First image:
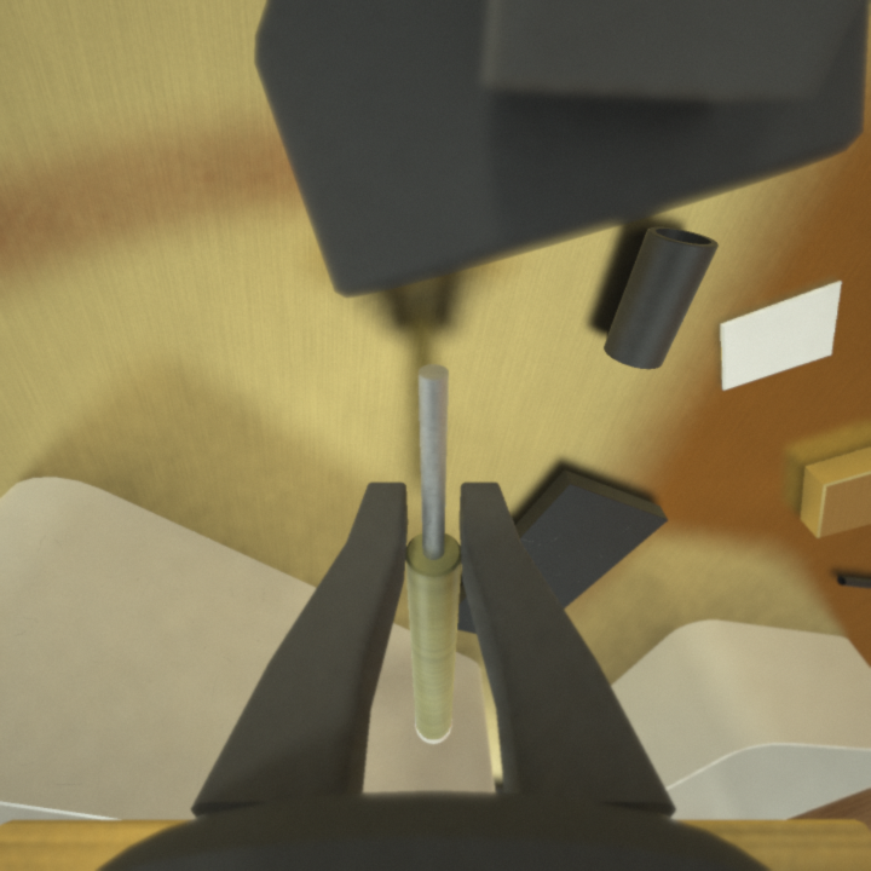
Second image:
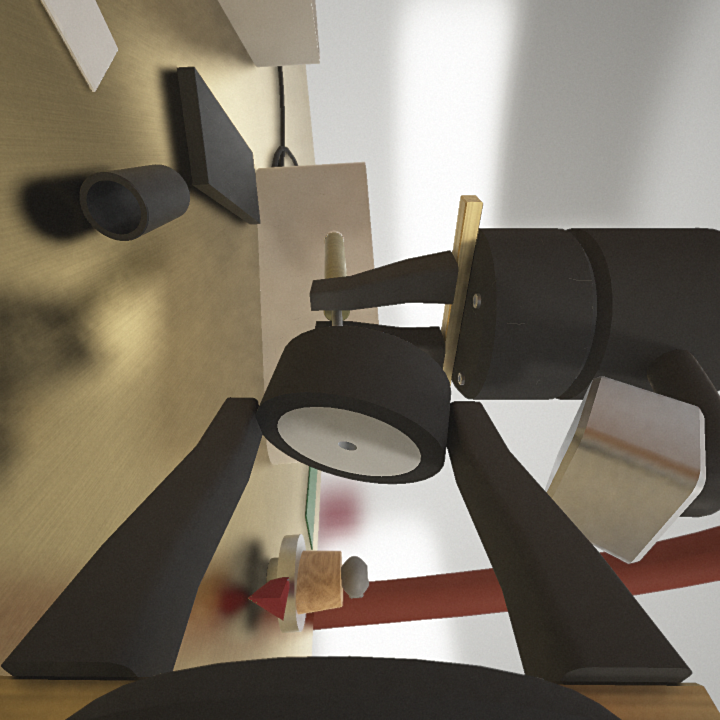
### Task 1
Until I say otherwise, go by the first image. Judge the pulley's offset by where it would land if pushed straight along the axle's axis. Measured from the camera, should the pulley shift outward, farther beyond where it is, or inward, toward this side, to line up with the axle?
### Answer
Outward
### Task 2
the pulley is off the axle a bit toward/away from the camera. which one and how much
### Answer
toward, 5.3 mm
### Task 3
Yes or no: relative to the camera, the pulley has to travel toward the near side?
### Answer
No
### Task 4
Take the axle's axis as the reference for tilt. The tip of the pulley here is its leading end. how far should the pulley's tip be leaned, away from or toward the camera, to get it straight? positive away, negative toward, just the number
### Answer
+15.0°
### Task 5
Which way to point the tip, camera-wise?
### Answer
Away from the camera.
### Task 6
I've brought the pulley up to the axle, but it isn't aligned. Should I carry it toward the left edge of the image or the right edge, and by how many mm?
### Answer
The left edge, 13.0 mm
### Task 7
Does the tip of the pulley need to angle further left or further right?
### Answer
Further left
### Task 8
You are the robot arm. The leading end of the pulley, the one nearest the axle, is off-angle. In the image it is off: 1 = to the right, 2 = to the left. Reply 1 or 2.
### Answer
1
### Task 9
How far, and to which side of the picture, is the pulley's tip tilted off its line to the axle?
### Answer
17.8° to the right
